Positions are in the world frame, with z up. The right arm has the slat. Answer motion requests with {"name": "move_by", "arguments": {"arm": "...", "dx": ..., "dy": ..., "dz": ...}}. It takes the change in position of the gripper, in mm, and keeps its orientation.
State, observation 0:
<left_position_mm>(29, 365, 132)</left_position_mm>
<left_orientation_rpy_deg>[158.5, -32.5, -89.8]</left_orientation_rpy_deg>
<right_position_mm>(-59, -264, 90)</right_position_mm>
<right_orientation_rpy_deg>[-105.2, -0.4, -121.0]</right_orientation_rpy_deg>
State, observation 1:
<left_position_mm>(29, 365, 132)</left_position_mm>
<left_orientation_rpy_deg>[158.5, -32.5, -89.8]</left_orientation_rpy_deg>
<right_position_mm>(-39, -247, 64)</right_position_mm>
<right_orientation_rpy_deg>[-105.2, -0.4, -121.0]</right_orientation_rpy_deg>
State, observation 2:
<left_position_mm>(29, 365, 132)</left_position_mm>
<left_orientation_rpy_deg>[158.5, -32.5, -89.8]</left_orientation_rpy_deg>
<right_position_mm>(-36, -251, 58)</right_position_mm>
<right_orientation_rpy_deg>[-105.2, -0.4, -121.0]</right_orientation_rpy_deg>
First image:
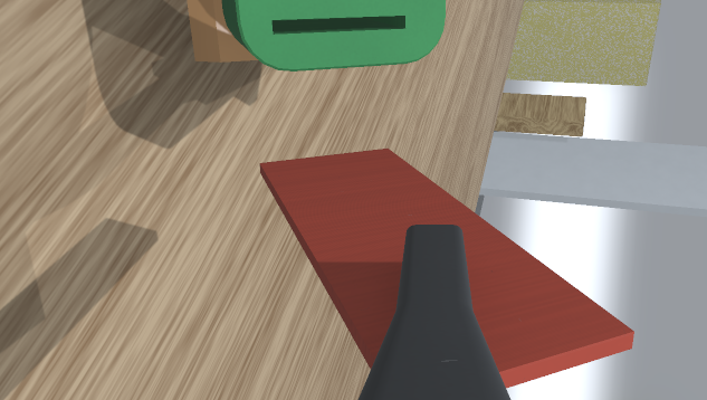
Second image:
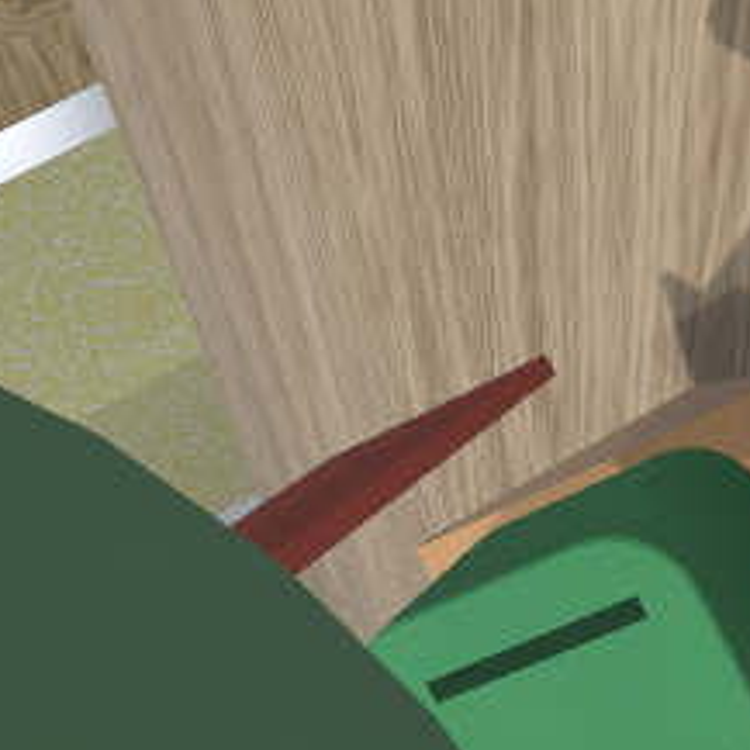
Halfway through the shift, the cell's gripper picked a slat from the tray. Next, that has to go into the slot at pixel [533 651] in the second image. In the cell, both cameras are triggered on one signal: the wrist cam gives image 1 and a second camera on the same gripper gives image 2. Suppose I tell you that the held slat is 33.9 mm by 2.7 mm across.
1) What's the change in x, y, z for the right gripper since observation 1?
(3, -4, -6)
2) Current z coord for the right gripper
58 mm
